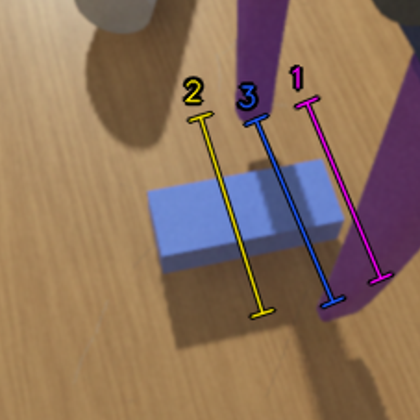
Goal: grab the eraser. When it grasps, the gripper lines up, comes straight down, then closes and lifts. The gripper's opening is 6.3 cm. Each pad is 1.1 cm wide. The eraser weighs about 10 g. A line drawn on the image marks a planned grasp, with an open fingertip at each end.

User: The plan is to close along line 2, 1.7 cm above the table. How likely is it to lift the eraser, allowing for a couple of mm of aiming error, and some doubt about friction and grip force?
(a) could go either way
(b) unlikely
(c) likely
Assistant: b
